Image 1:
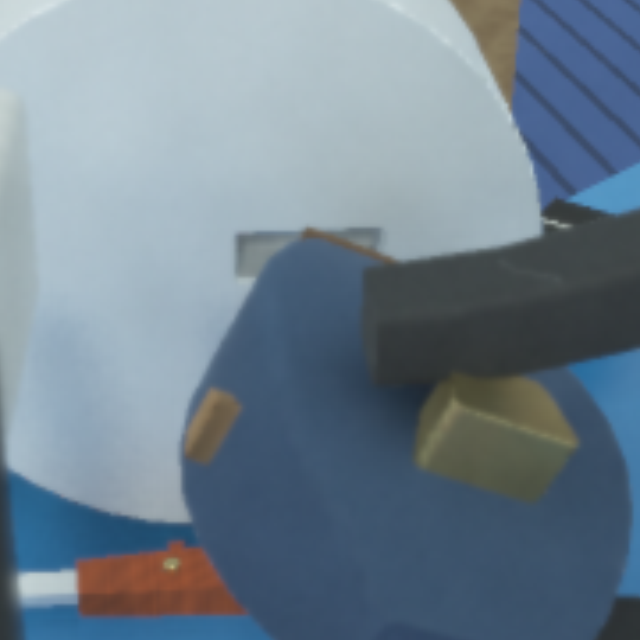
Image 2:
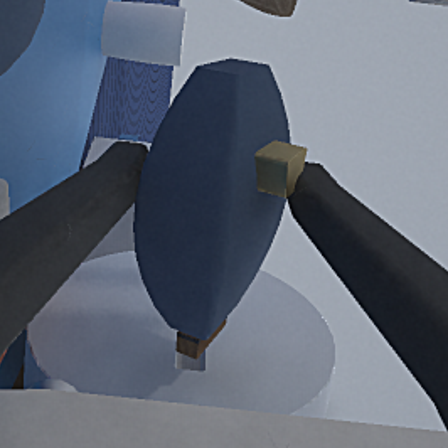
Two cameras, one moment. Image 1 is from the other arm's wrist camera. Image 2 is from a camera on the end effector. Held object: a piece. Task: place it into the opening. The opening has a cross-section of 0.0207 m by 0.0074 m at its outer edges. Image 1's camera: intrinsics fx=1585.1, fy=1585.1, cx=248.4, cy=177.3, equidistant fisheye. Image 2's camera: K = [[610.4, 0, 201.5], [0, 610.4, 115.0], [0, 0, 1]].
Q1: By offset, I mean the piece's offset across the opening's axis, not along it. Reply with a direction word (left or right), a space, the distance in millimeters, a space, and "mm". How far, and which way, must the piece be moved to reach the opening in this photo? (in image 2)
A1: left 2.8 mm

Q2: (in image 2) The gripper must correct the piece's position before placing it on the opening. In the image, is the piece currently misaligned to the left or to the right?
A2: To the right

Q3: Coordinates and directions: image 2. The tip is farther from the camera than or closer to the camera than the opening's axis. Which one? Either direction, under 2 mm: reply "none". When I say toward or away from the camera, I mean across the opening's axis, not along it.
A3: Closer

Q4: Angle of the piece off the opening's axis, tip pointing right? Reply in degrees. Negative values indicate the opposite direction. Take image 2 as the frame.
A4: 0

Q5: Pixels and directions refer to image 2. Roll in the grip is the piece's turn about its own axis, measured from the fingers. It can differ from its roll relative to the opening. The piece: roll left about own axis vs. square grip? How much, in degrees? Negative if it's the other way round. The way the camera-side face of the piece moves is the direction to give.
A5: 25

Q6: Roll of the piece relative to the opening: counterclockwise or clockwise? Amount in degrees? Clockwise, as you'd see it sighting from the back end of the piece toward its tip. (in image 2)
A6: Clockwise, 25°

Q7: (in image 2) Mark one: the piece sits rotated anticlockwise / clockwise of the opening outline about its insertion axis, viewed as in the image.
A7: clockwise

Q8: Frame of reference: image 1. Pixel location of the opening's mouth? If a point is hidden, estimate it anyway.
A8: (308,255)

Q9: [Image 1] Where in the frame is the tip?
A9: (357,265)

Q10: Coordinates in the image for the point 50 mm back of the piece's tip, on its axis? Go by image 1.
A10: (413,498)

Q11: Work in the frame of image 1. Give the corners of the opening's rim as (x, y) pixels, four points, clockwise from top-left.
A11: (237,236), (380,231), (378,274), (237,280)

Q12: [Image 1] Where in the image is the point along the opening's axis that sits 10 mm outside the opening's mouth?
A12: (316,293)

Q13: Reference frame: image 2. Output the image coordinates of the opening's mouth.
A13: (191,346)

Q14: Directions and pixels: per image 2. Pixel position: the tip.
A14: (201,338)

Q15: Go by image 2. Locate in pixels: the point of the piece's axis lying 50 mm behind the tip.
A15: (221,173)

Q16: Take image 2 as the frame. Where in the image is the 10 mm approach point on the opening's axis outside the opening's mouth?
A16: (194,316)

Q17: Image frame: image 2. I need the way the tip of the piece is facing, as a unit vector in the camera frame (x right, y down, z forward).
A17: [-0.11, 0.96, 0.24]

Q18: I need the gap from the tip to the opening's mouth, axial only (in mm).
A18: 7.0 mm

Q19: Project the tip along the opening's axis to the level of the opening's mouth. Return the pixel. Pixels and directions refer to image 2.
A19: (198,359)

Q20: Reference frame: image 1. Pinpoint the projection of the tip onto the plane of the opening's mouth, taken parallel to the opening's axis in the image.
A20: (351,239)

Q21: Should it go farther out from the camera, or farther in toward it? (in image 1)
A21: Farther out from the camera, 1.1 mm.

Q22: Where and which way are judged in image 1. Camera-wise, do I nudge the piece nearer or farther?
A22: farther
